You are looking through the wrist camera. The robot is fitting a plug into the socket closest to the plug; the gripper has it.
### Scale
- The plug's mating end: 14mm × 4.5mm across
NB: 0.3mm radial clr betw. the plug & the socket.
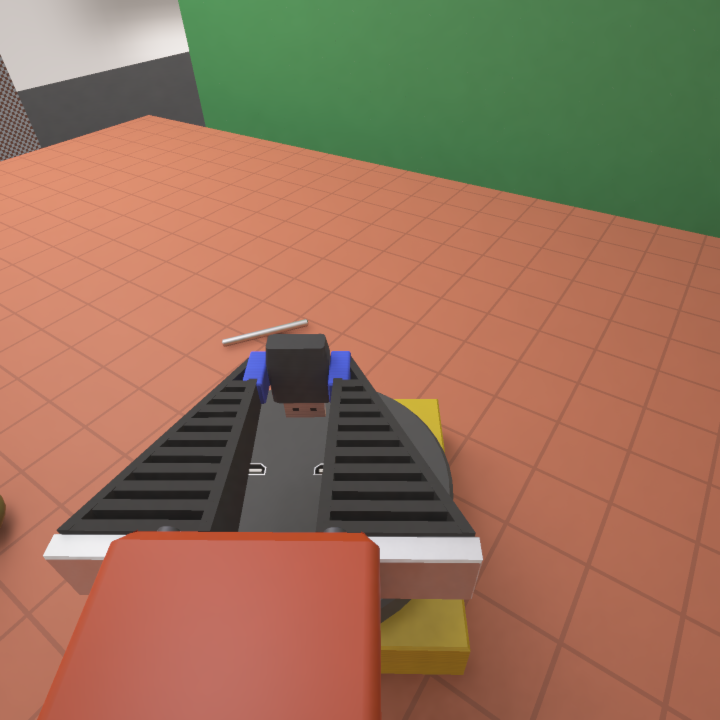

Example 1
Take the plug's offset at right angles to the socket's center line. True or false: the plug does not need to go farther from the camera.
False
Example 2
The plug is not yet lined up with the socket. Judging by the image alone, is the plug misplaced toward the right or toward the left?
Toward the left
